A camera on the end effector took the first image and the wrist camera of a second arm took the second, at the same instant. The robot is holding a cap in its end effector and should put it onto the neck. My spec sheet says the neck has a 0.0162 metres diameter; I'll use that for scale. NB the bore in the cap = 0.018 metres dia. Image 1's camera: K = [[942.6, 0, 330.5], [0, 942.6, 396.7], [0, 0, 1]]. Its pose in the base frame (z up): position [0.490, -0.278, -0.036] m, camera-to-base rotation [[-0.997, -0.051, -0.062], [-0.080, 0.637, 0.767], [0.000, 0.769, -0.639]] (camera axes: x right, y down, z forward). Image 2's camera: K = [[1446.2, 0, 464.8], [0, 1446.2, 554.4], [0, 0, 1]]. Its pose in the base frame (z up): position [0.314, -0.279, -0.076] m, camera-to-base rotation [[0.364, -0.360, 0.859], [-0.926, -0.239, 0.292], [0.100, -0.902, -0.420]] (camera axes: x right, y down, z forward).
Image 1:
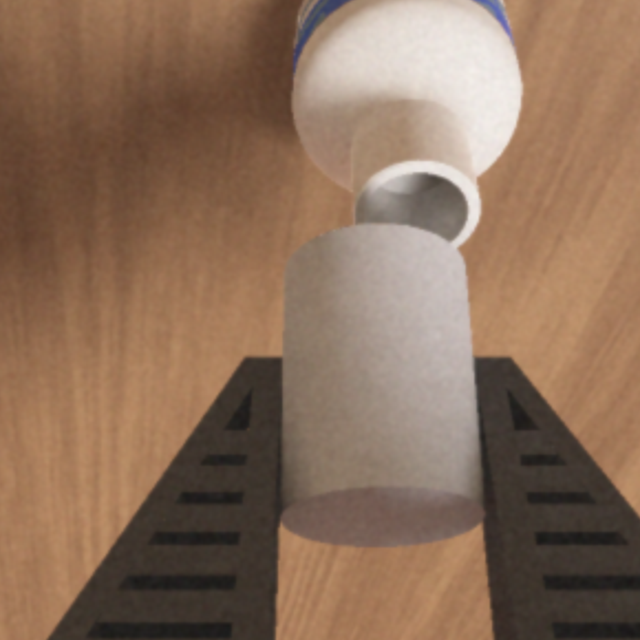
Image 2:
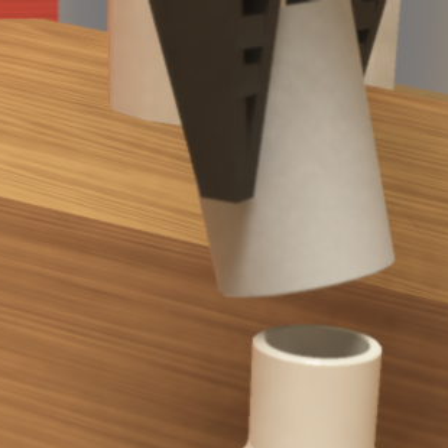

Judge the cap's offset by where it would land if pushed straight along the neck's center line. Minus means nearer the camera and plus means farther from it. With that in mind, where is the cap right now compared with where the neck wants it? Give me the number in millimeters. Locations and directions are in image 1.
+3.4 mm
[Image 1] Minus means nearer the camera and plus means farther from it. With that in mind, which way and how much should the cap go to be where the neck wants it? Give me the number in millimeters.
-3.4 mm
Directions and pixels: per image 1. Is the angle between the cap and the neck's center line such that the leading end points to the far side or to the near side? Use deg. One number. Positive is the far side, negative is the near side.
-15
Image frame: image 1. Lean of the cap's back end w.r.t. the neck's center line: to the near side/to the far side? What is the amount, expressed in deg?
15° to the far side
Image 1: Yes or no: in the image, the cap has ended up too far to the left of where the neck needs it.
Yes
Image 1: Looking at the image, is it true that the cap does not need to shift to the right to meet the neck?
No
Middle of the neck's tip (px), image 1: (416, 215)
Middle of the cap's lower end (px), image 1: (374, 274)
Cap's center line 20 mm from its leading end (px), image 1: (379, 421)
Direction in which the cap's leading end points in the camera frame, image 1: [-0.01, -0.91, 0.42]
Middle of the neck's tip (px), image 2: (317, 342)
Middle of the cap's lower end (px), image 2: (307, 276)
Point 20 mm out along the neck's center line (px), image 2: (327, 181)
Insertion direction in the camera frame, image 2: [-0.10, 0.90, 0.42]
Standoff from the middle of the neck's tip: 6.6 mm
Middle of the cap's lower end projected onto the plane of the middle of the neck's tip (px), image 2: (304, 326)
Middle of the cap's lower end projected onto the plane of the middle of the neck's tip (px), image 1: (372, 239)
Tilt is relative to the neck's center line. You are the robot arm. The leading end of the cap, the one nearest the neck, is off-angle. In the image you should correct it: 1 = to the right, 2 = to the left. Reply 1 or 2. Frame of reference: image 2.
2
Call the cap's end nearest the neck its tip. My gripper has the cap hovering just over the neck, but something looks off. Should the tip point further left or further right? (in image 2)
Further left.
